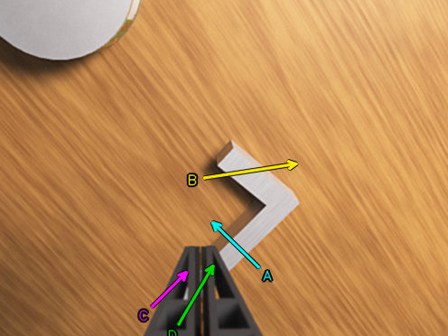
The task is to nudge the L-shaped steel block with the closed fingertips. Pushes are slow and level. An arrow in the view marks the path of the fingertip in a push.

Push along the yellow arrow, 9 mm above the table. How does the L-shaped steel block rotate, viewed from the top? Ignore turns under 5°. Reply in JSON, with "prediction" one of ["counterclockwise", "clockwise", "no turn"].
{"prediction": "clockwise"}
